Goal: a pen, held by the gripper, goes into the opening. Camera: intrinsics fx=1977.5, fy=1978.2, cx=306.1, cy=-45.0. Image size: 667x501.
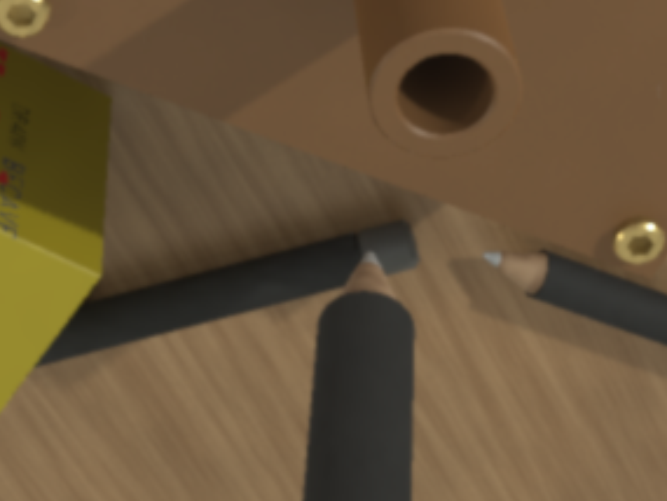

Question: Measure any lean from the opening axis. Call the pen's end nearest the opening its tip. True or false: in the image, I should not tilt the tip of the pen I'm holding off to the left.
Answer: False

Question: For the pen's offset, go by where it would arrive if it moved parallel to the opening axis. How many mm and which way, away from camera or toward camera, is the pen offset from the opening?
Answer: 2.4 mm toward the camera.

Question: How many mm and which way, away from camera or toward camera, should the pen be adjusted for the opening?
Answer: 2.4 mm away from the camera.

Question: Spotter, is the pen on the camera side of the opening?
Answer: Yes

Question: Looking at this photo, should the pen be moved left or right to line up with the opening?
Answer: It should be moved right.
